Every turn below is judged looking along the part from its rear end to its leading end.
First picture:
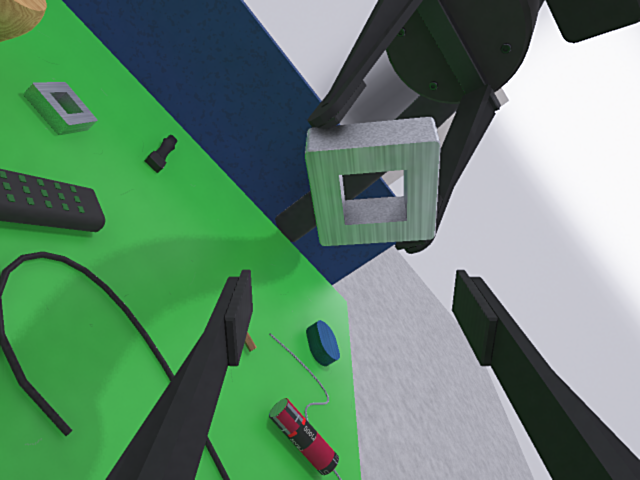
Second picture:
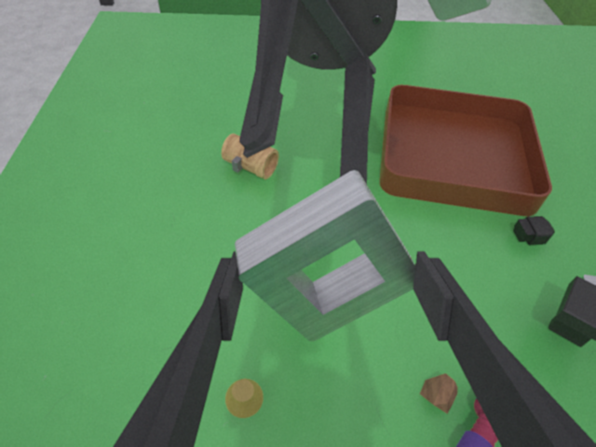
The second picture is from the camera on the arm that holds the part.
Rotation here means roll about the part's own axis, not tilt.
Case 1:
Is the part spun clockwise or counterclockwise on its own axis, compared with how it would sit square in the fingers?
Counterclockwise
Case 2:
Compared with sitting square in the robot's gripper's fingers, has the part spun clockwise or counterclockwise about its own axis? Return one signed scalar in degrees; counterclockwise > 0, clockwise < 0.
31
